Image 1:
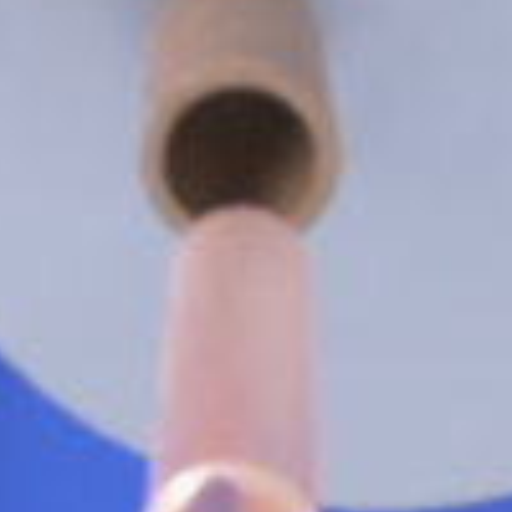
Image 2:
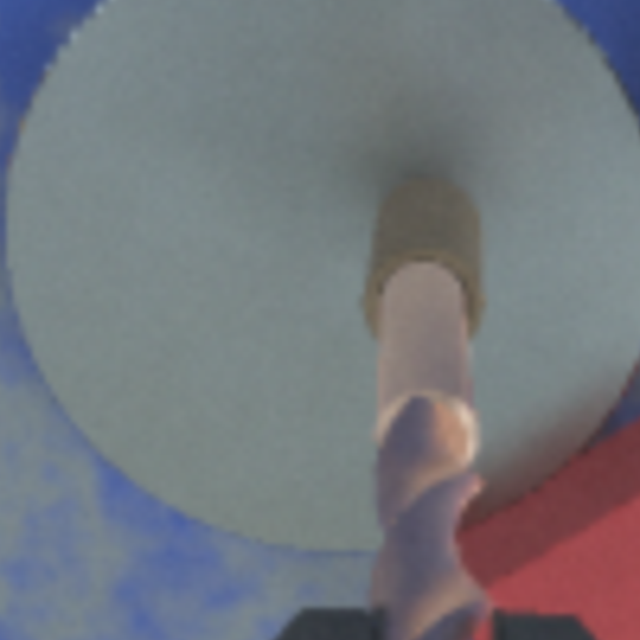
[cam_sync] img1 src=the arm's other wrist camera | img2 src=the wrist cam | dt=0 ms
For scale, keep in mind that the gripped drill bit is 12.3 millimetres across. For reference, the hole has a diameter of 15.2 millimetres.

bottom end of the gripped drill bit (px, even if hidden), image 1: (241, 267)
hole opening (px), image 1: (239, 161)
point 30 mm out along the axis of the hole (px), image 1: (244, 261)
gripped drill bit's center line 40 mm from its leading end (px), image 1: (235, 444)
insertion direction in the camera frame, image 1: [0.00, -0.35, 0.93]
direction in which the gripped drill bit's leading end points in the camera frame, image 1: [0.03, -0.37, 0.93]
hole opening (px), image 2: (423, 305)
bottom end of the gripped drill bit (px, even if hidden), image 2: (422, 298)
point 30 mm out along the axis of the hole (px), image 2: (420, 370)
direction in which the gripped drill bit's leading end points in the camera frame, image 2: [-0.02, -0.20, 0.98]
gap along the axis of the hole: 14.4 mm
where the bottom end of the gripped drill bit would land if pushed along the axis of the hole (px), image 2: (424, 269)
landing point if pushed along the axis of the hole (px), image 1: (239, 219)
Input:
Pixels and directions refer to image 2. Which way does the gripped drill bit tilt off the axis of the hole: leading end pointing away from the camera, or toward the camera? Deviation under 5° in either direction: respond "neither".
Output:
neither
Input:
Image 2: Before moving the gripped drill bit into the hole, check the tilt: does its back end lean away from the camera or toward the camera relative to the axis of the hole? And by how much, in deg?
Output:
toward, 1°
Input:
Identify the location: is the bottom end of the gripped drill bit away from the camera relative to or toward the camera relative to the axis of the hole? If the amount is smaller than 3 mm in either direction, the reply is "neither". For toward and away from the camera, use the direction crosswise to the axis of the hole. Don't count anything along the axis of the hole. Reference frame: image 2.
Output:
toward
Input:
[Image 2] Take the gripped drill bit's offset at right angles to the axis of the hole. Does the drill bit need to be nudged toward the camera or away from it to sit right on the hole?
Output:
Away from it
